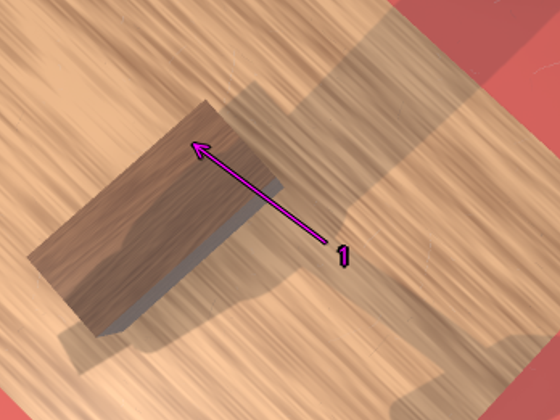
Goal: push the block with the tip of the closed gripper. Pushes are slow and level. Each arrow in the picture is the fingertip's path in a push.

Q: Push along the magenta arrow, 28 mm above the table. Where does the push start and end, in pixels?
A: From [325, 242] to [194, 144]

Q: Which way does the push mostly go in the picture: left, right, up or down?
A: left

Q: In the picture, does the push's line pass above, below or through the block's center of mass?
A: Above it

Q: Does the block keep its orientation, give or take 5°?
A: No
